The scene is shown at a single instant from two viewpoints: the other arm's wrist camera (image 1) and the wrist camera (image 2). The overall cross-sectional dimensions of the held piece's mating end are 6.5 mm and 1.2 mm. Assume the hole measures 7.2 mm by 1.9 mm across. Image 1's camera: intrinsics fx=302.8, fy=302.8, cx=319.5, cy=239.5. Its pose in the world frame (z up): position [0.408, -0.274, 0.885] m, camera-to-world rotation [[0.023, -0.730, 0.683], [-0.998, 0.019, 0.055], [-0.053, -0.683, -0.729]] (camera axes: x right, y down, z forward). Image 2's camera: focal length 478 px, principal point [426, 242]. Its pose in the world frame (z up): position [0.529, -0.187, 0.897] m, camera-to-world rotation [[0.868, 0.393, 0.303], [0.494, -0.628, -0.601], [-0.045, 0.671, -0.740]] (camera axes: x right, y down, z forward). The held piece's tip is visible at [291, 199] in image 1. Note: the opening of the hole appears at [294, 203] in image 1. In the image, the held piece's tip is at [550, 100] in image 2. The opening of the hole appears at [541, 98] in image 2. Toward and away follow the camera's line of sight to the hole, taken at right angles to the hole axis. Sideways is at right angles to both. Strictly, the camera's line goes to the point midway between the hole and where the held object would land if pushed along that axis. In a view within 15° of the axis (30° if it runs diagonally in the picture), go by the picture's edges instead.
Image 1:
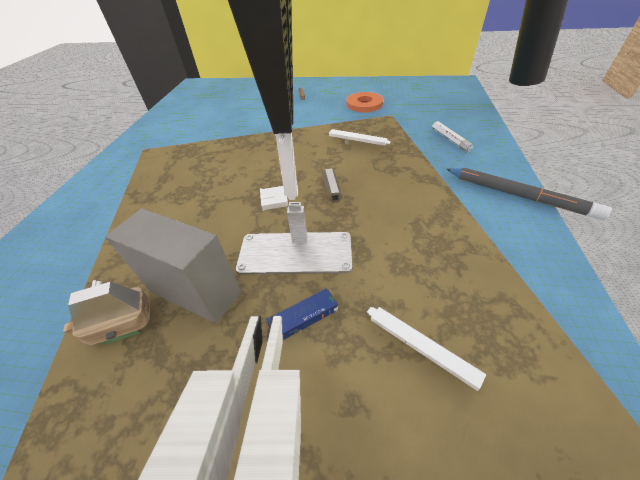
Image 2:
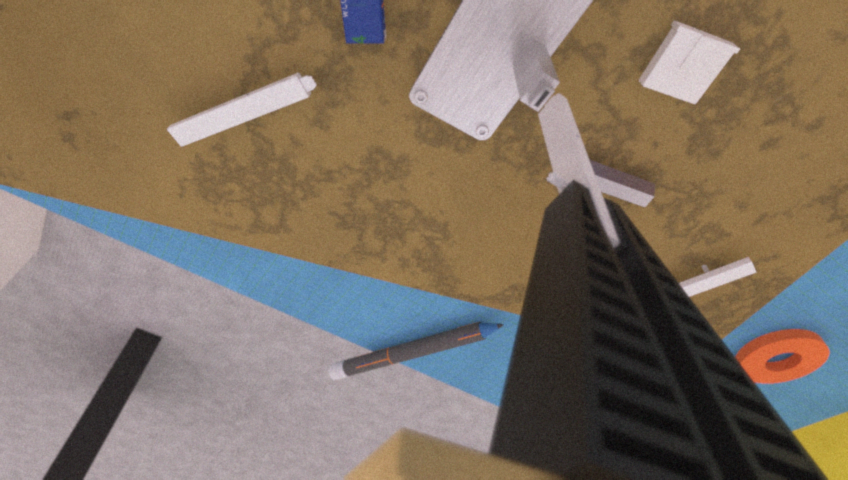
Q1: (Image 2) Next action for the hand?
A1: Twist the held piece 4° anticlockwise, as seen from its back end. Shift the held piece 2.8 mm to the left. Then guide it straight in.
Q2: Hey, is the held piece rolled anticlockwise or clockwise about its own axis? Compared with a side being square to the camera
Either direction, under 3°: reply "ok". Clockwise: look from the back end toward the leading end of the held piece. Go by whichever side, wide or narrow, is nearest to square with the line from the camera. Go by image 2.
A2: anticlockwise
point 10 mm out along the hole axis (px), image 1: [293, 194]
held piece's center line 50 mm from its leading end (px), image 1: [284, 143]
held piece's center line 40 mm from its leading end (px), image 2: [569, 161]
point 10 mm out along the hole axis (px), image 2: [545, 111]
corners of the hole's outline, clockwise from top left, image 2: [545, 89], [549, 92], [537, 107], [533, 105]
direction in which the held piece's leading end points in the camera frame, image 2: [0.04, -0.69, 0.72]
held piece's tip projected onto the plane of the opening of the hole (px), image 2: [549, 96]
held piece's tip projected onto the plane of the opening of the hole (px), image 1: [292, 202]
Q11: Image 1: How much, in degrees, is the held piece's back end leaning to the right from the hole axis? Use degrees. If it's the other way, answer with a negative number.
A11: +1
